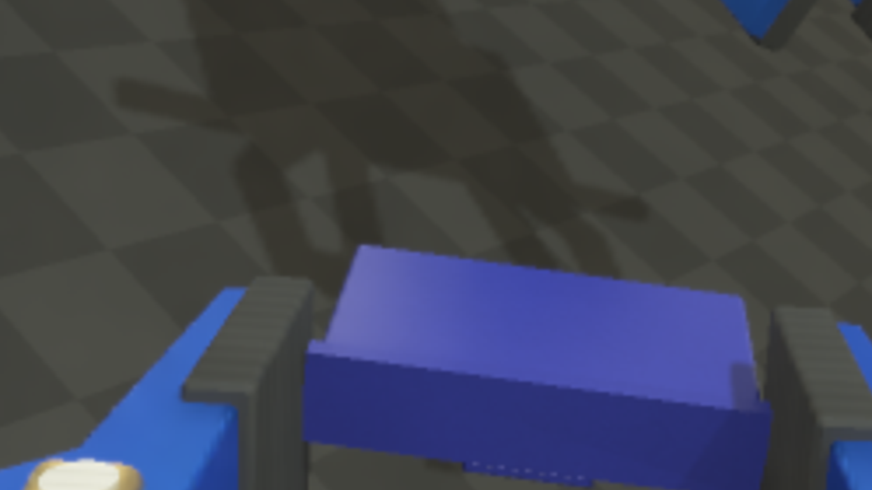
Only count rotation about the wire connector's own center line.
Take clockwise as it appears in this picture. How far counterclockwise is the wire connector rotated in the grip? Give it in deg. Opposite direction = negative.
-4
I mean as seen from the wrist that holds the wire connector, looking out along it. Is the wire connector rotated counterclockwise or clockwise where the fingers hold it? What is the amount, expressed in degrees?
clockwise, 4 degrees
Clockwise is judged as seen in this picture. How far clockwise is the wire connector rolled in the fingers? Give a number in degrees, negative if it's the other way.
4
